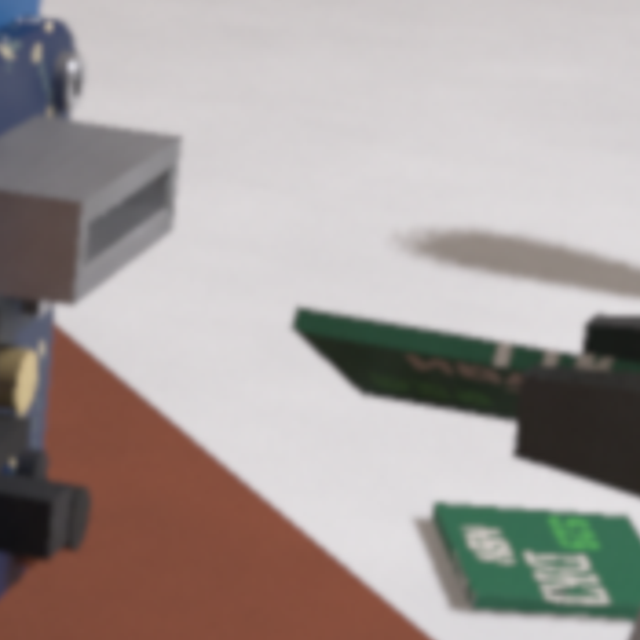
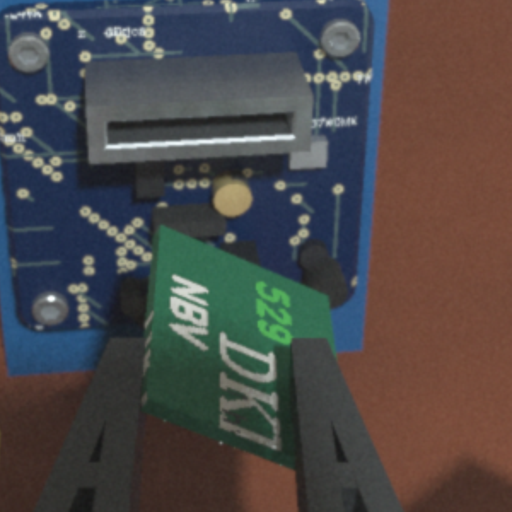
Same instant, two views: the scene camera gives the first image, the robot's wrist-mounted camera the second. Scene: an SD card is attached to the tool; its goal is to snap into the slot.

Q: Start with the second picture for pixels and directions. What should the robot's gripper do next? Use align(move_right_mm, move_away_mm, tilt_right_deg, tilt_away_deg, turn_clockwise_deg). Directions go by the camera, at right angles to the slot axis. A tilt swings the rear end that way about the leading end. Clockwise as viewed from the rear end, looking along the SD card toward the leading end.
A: align(-1.6, -10.5, 6, 2, -27)
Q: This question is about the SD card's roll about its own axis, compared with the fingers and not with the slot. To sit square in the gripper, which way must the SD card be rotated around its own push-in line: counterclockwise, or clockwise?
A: It must be rotated counterclockwise, by 27 degrees.
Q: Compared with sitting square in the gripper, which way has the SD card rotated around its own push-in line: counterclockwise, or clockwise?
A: It has rotated clockwise, by 27 degrees.
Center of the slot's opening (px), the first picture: (130, 217)
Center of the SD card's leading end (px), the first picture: (328, 352)
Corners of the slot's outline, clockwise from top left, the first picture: (89, 226), (172, 169), (168, 208), (85, 269)
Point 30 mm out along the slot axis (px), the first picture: (472, 269)
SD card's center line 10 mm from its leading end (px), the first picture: (438, 371)
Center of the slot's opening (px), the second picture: (200, 129)
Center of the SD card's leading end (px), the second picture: (241, 265)
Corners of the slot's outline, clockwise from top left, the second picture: (106, 123), (293, 113), (292, 136), (107, 146)
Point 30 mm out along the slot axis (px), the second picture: (226, 258)
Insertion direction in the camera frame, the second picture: [-0.11, -0.47, 0.88]
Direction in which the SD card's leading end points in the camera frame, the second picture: [0.00, -0.45, 0.89]
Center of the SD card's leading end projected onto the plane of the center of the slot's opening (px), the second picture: (225, 191)
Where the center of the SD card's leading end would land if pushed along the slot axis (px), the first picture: (131, 320)
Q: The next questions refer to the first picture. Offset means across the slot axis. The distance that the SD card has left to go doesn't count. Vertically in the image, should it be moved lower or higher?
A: Higher
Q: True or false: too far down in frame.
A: True
